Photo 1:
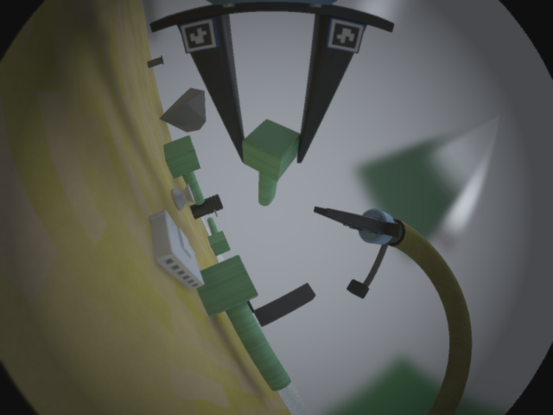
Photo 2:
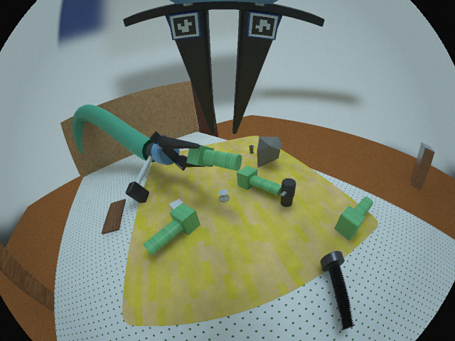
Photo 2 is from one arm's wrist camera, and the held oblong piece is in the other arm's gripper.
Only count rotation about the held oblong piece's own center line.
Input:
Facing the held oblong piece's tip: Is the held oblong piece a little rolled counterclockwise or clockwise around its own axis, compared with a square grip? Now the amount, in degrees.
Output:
Counterclockwise, 31 degrees
